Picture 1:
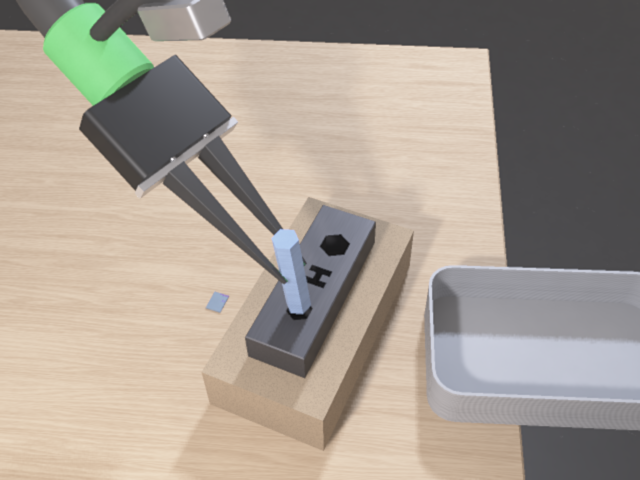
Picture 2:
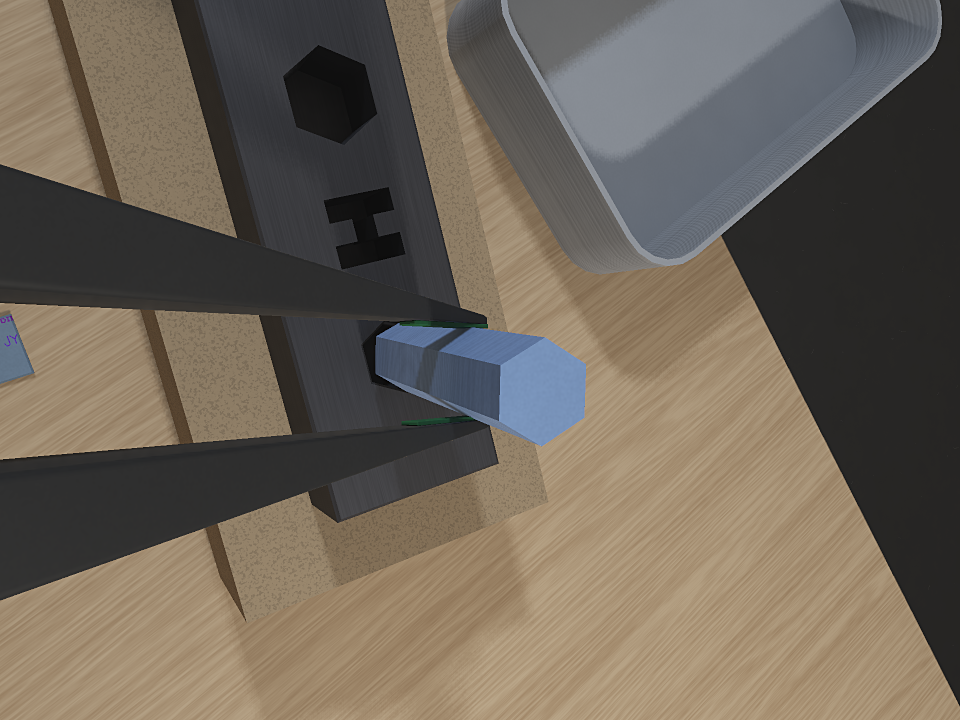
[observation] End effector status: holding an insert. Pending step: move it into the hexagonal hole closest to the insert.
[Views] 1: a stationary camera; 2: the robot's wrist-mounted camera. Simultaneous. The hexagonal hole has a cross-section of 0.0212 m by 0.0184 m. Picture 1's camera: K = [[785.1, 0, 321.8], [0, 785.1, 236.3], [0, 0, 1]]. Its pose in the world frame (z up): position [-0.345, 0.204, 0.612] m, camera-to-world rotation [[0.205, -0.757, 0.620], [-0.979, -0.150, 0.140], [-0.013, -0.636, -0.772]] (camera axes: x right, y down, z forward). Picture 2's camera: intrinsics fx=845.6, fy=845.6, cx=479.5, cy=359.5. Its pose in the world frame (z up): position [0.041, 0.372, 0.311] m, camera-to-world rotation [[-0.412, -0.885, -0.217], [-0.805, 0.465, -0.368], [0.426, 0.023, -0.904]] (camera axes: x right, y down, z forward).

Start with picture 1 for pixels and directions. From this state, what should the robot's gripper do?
Swing the insert's rear end 5 deg right, pivoting on its tip. Turn it 15 deg counterclockwise, as seen from its rear end. Then push it straight in.
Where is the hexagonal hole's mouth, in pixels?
(299, 309)
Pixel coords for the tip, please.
(298, 304)
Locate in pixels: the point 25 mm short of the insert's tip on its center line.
(295, 286)
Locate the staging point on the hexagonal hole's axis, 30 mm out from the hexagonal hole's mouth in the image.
(297, 287)
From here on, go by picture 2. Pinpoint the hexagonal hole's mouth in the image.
(398, 354)
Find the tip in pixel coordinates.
(406, 354)
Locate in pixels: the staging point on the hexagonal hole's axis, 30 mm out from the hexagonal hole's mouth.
(438, 357)
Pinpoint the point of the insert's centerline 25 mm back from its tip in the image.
(436, 362)
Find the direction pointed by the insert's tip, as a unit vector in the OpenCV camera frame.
[-0.38, -0.09, 0.92]
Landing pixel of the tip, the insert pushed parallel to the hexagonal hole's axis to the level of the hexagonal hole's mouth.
(397, 354)
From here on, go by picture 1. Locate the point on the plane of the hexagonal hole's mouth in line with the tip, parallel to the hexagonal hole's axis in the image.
(299, 309)
